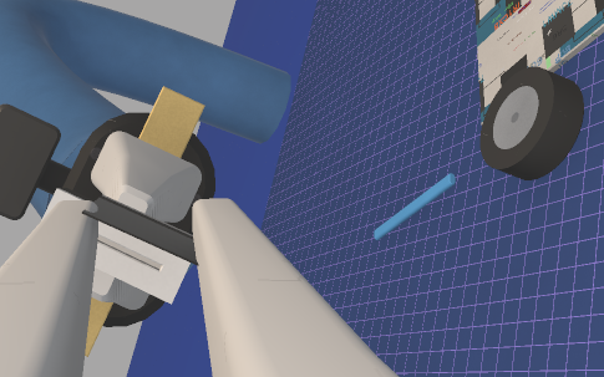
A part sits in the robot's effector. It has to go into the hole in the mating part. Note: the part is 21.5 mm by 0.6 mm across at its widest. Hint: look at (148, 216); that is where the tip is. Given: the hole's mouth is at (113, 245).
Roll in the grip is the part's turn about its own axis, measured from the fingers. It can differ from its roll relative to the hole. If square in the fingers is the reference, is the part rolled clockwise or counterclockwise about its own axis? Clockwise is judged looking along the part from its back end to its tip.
Clockwise
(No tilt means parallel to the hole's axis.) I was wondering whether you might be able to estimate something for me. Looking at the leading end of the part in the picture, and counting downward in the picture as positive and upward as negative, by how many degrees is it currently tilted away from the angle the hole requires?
-2°
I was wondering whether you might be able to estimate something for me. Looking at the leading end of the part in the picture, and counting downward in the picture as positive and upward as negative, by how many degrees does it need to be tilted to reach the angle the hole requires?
+2°
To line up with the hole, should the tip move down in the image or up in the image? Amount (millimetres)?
Down, 6.3 mm
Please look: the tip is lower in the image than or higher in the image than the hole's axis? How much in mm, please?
Higher, 6.3 mm
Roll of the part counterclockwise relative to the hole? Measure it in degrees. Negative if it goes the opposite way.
1
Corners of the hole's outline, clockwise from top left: (68, 221), (161, 265), (159, 270), (65, 226)
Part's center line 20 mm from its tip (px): (147, 224)
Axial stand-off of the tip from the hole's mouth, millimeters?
Hard to tell from nearly end-on: probably 0 to 14 mm. A look from the side would help.
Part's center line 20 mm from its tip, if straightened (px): (149, 221)
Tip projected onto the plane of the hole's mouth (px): (148, 216)
